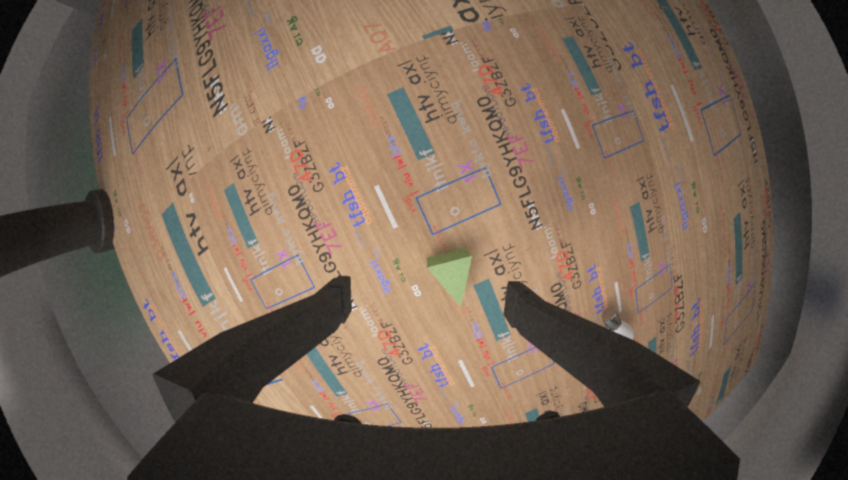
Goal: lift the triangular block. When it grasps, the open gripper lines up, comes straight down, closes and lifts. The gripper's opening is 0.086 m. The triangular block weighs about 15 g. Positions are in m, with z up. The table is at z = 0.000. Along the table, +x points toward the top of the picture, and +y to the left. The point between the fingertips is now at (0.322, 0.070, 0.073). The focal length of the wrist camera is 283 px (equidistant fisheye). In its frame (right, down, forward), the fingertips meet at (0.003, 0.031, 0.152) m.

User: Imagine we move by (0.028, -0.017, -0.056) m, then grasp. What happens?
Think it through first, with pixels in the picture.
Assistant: Open fingertips: (391, 229) and (508, 234)
Their height above the table: 0.016 m
Way in: clear.
Between the pads: nothing. They close 0.005 m to the side of it.
Answer: The fingers miss it, and close on air.
